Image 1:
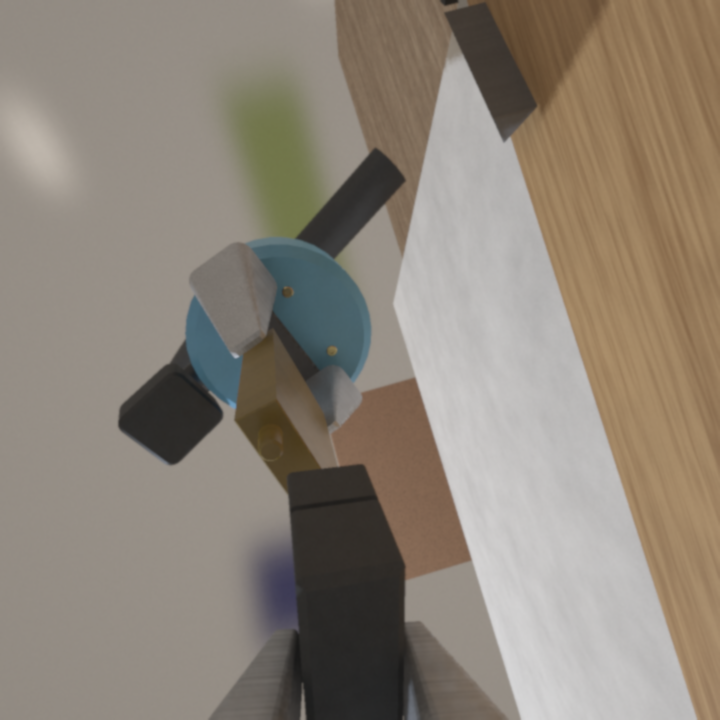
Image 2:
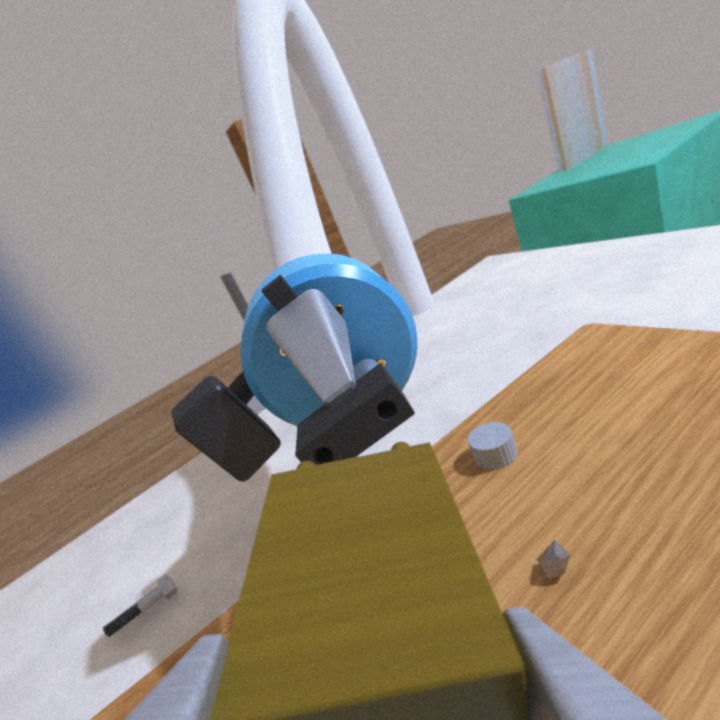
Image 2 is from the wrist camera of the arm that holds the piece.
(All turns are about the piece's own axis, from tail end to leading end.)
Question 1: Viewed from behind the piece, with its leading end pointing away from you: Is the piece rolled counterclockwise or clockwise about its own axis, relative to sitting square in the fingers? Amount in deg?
8 deg counterclockwise
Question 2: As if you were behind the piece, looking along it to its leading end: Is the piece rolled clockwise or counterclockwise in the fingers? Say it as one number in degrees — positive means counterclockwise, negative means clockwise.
8
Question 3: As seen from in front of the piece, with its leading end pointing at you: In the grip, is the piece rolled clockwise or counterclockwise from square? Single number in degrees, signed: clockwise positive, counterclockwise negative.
8
